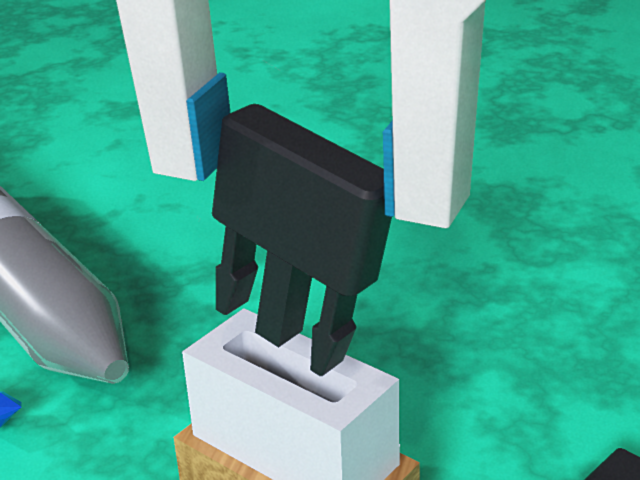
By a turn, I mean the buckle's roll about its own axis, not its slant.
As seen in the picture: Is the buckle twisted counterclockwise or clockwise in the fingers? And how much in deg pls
clockwise, 13°
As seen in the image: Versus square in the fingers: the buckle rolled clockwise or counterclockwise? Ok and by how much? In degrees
clockwise, 13°
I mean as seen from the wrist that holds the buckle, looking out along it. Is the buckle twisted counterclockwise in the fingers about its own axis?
no
